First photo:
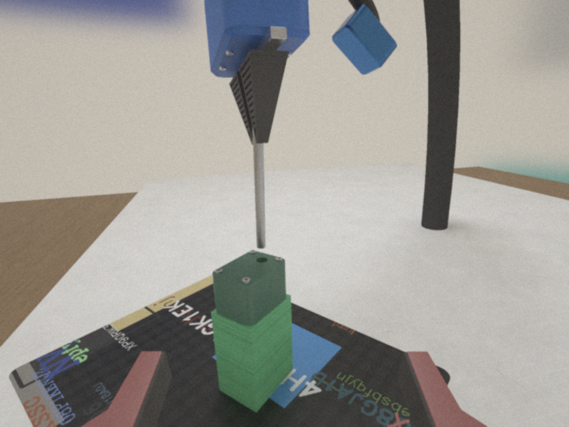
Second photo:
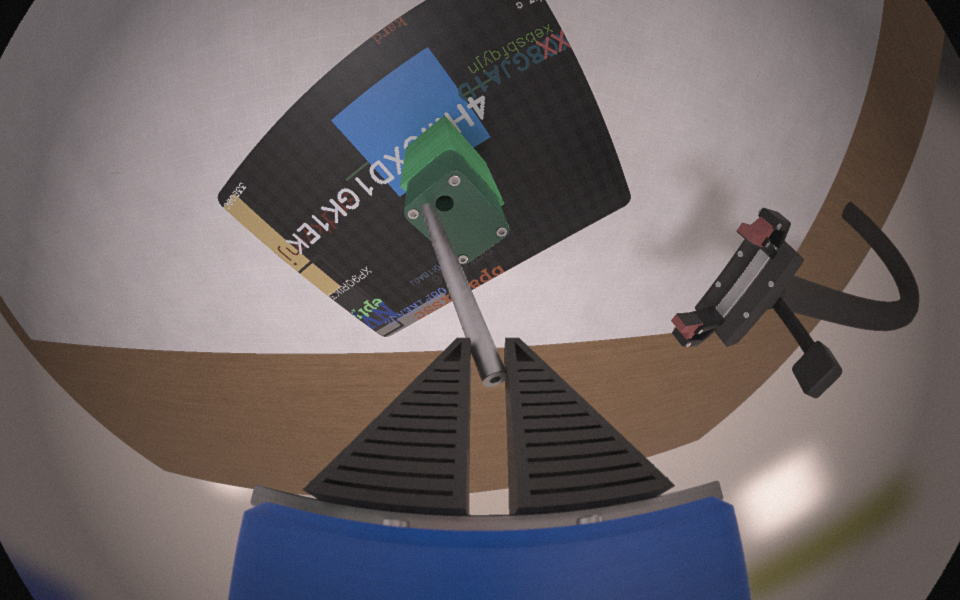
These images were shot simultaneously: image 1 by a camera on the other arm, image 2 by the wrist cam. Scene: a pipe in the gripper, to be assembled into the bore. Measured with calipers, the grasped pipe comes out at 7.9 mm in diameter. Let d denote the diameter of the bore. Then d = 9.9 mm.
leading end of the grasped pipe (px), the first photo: (261, 246)
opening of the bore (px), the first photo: (262, 260)
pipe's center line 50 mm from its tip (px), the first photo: (259, 192)
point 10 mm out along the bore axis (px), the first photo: (261, 249)
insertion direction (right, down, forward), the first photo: [0.03, 0.95, 0.30]
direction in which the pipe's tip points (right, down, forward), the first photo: [-0.01, 0.90, 0.44]
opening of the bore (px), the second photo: (444, 203)
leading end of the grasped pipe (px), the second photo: (428, 209)
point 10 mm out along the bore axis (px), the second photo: (445, 212)
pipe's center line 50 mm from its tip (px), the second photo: (452, 270)
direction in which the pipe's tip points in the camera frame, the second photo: [-0.30, -0.68, 0.67]
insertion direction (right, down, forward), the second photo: [-0.14, -0.69, 0.71]
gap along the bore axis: 8.7 mm
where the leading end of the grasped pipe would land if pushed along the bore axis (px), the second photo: (428, 201)
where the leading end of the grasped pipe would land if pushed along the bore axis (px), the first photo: (261, 255)
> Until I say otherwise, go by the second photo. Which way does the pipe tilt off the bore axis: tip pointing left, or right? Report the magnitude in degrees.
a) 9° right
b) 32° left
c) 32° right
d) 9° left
d
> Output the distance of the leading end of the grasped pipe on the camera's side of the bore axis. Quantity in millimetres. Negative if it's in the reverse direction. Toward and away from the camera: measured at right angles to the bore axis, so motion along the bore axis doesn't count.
1.9
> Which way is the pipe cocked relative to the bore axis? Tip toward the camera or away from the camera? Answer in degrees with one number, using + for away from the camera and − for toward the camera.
-1
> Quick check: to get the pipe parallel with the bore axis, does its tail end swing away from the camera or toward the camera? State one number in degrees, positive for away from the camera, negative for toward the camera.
-1
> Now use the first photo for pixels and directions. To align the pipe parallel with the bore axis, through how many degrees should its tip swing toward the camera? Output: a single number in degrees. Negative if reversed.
9
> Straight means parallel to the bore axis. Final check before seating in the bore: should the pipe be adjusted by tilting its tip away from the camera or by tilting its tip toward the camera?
It should be adjusted by tilting its tip 9° toward the camera.
